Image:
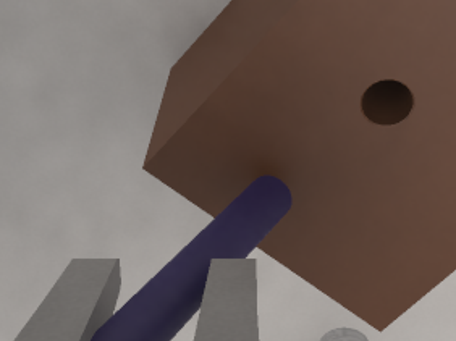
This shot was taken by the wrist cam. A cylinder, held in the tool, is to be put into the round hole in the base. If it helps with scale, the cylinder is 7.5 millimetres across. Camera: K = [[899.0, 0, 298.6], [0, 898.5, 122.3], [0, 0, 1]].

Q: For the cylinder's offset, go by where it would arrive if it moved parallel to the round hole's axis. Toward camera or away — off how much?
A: 14.3 mm away from the camera.
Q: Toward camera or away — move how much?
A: 14.3 mm toward the camera.
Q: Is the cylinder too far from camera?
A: Yes
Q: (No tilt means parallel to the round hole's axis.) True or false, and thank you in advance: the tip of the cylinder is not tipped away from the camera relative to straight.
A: False
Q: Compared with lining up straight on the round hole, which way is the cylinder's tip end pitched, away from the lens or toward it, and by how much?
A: Away from the lens, 8°
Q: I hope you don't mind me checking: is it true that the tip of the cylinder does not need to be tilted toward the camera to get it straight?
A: No
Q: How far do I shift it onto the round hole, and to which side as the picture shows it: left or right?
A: 19.2 mm to the right
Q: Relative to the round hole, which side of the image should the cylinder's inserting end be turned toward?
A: Left
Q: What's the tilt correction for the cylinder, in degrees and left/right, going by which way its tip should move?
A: 22° left
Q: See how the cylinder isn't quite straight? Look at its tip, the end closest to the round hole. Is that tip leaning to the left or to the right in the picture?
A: Right
